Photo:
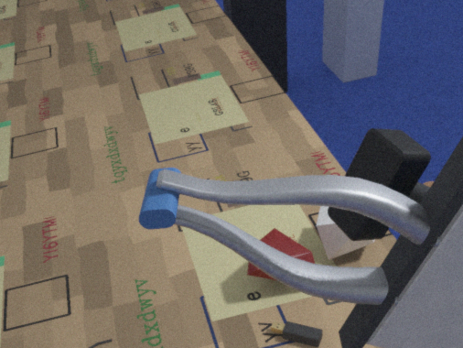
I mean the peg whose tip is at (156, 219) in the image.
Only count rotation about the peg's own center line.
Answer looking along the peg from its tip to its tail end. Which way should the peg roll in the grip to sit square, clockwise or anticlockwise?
Clockwise
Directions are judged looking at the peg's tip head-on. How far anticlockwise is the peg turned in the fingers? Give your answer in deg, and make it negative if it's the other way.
+23
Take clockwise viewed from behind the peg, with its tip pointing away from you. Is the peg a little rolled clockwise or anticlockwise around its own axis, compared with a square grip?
Clockwise
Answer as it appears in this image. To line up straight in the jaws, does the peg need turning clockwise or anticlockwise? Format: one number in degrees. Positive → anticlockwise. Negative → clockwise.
-23
